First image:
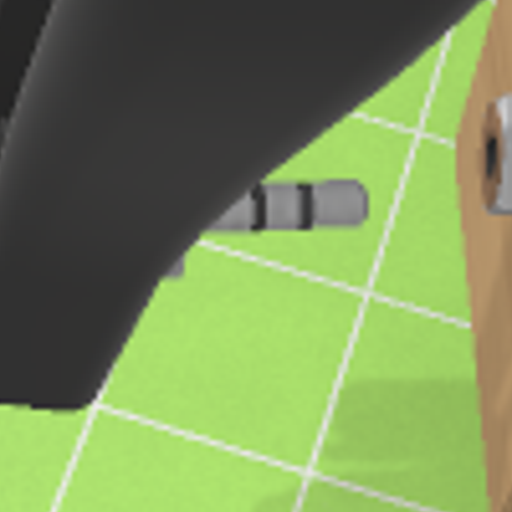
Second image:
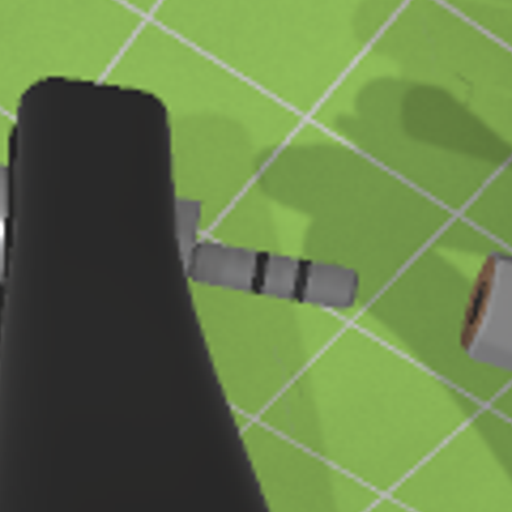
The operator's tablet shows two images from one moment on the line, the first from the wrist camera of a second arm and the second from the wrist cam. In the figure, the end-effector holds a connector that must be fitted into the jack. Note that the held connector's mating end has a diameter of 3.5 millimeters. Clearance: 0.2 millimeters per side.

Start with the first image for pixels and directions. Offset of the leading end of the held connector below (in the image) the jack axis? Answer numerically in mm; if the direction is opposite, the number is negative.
+3.8
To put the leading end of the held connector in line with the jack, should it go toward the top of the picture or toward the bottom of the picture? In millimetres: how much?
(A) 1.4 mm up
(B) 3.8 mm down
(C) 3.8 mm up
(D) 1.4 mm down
C
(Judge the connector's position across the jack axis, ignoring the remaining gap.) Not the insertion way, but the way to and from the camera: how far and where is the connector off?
0.9 mm too close to the camera
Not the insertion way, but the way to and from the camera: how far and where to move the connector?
0.9 mm farther from the camera
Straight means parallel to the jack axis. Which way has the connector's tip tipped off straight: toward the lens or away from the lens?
Away from the lens, by 5°.
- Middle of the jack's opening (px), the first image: [491, 155]
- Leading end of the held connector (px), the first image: [364, 202]
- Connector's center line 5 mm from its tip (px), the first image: [298, 205]
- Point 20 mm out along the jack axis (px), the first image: [223, 145]
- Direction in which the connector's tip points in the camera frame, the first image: [0.99, -0.05, 0.10]
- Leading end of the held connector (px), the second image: [355, 290]
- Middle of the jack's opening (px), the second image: [478, 302]
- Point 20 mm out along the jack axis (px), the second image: [245, 233]
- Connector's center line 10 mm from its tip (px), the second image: [238, 268]
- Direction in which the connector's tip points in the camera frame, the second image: [0.98, 0.18, -0.10]
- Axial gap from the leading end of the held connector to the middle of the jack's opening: 9.6 mm
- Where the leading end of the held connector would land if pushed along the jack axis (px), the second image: [463, 322]
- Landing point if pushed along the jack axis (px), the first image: [492, 206]
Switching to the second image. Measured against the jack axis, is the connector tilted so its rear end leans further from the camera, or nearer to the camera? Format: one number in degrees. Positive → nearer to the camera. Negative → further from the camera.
-3
